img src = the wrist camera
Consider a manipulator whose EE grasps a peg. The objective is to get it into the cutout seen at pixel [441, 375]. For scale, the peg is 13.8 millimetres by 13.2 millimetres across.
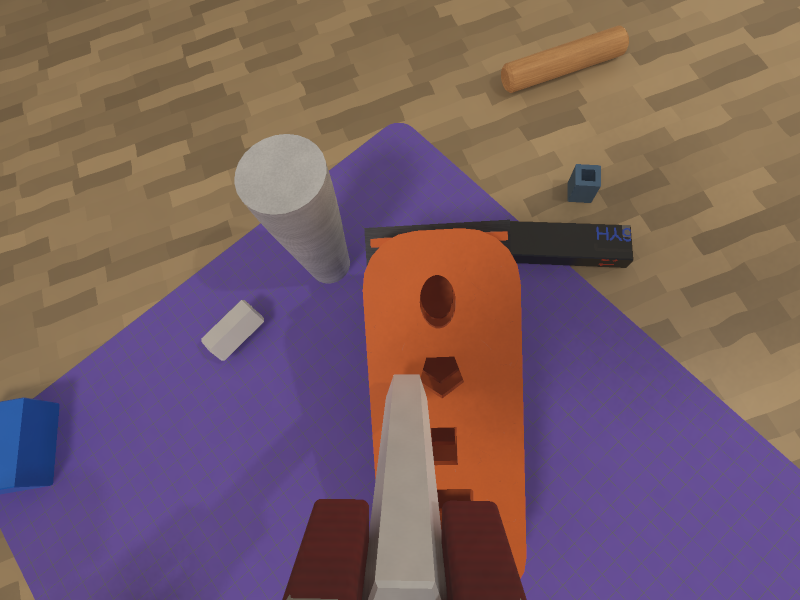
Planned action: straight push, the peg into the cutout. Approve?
No. Swing the peg's back end 2° left, pivoting on its leading end. Twist it 4° counterclockwise, as seen from its back end. Move the peg 11.9 mm right and 2.2 mm towards the camera. Then push it straight in.
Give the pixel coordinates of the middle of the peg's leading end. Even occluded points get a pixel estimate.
(406, 390)
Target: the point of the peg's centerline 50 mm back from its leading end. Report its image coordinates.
(405, 464)
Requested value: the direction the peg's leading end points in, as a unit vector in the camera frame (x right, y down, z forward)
[0.02, -0.16, 0.99]
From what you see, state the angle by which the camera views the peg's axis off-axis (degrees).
20°
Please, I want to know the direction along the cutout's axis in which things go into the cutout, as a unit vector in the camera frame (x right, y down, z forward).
[0.06, -0.14, 0.99]
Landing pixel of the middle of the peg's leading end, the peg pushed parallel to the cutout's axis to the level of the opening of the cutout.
(407, 380)
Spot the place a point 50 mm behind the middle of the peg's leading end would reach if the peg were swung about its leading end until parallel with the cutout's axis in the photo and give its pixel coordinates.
(396, 461)
